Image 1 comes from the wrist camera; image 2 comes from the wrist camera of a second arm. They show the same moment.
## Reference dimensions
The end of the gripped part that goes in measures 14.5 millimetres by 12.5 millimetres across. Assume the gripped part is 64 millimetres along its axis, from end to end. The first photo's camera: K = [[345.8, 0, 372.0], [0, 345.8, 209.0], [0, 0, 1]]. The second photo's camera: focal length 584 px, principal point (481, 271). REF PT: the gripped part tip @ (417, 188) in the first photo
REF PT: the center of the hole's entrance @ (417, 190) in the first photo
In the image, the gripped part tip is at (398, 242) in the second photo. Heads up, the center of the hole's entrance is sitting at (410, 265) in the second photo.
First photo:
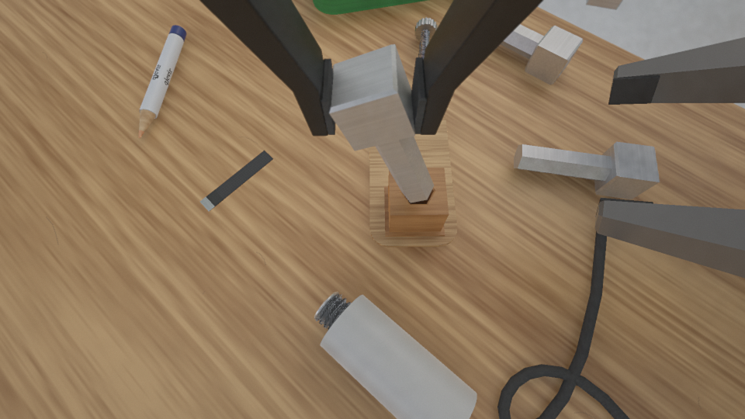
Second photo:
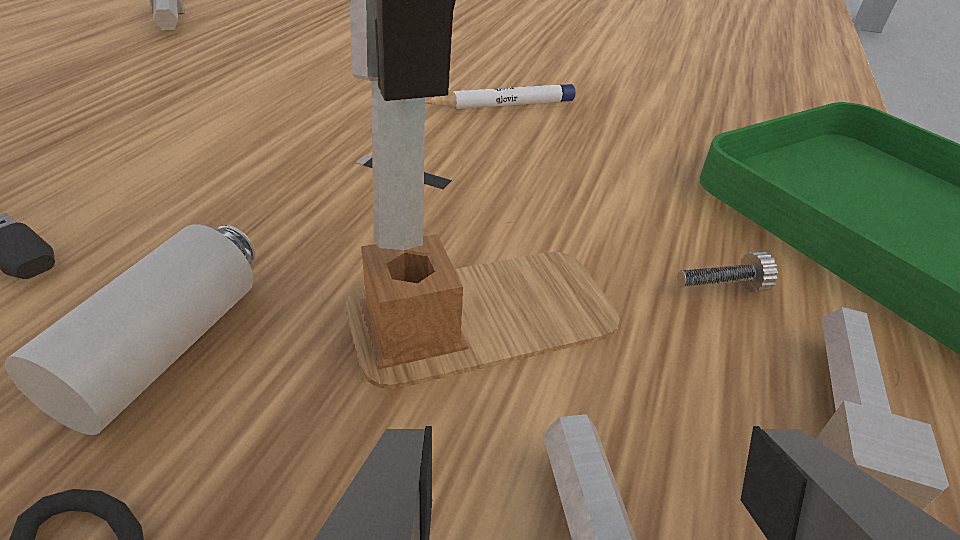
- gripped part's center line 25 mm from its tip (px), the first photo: (401, 155)
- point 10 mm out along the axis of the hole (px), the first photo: (420, 180)
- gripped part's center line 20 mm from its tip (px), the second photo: (398, 172)
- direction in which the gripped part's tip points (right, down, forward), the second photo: [-0.05, 0.94, 0.33]
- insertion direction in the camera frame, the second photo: [-0.06, 0.77, 0.64]
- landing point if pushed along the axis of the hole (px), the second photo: (399, 265)
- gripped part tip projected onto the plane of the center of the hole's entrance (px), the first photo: (416, 196)
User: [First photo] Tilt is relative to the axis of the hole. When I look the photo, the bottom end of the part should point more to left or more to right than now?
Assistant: left
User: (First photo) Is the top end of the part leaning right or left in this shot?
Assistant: Left.
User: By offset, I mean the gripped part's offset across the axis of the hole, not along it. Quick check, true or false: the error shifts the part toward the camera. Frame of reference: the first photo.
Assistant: True
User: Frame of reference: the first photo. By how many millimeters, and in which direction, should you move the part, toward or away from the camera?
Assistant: 3.3 mm away from the camera
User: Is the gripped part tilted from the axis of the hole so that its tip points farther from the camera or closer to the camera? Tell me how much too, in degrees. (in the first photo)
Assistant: 2° closer
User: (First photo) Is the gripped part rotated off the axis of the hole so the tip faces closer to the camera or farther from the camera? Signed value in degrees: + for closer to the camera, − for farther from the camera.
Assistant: +2
